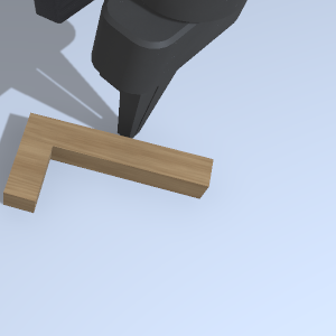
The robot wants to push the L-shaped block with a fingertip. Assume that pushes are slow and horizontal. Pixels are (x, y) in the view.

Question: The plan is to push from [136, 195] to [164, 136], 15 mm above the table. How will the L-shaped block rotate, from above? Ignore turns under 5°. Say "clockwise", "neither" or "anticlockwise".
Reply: anticlockwise
